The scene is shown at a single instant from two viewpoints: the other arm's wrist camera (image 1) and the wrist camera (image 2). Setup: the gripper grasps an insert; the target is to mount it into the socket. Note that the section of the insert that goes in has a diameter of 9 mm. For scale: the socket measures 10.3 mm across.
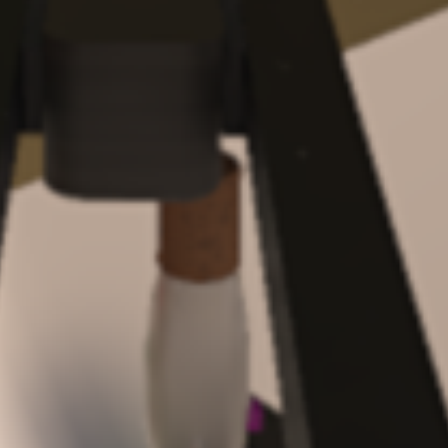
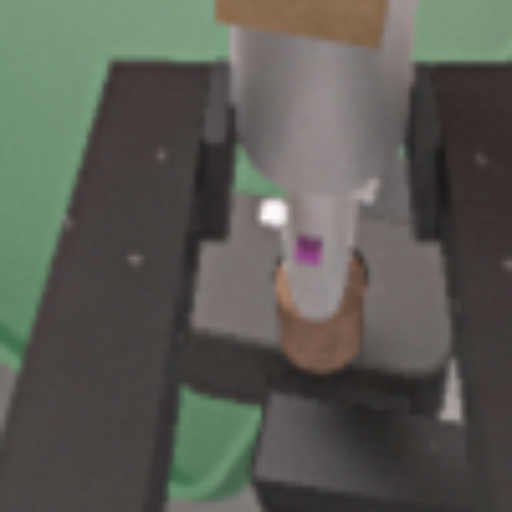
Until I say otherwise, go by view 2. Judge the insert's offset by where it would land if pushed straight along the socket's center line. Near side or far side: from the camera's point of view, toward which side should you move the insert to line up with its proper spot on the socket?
Far side
